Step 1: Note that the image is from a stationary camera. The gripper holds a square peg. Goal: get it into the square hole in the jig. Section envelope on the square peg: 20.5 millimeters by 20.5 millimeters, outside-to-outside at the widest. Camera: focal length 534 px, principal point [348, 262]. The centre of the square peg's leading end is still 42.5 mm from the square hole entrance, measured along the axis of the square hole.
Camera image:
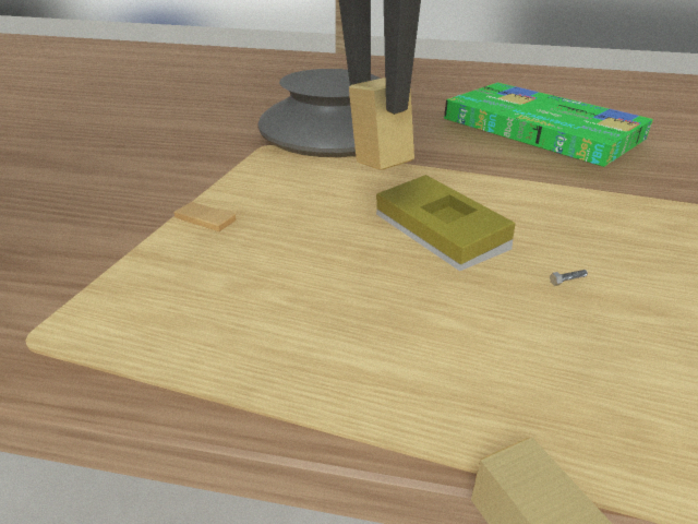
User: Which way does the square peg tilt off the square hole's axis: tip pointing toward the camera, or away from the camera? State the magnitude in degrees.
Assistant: 8.6° toward
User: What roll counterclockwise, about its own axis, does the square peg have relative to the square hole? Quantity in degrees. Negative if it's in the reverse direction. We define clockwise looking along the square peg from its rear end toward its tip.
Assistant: 0.0
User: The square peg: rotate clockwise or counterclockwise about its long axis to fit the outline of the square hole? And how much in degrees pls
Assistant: 0.0°
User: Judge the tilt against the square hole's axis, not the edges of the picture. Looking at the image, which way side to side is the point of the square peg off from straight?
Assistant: Right
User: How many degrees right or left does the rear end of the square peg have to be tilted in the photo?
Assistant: 4.5° right.
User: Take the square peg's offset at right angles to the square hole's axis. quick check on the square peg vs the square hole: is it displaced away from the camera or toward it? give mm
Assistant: toward the camera, 27.8 mm
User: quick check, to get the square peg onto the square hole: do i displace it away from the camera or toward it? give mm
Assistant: away from the camera, 27.8 mm
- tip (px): [385, 162]
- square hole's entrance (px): [448, 208]
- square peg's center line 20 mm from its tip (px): [382, 121]
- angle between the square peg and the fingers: 10.2°
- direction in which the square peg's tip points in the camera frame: [0.11, 0.89, 0.45]
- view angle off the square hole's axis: 59.5°
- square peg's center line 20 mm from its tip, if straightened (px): [384, 123]
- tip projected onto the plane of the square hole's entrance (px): [386, 233]
